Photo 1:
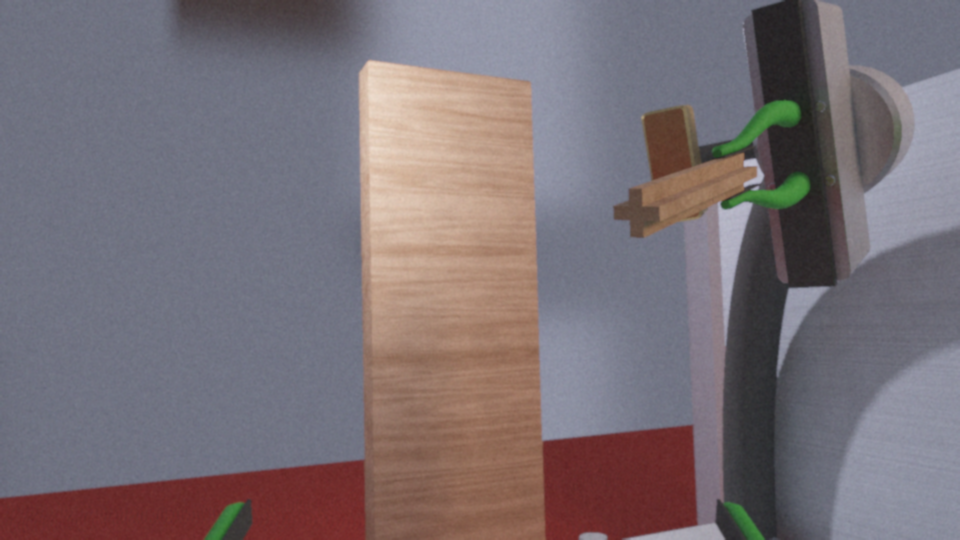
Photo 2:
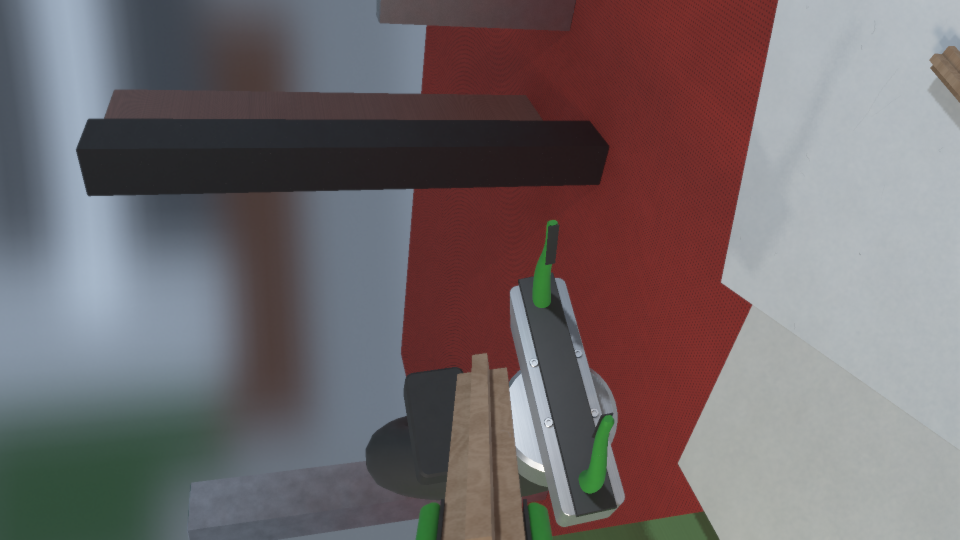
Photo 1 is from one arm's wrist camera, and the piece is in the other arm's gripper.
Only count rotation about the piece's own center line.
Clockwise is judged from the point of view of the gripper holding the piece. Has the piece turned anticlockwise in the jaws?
yes
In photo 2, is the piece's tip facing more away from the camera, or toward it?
away
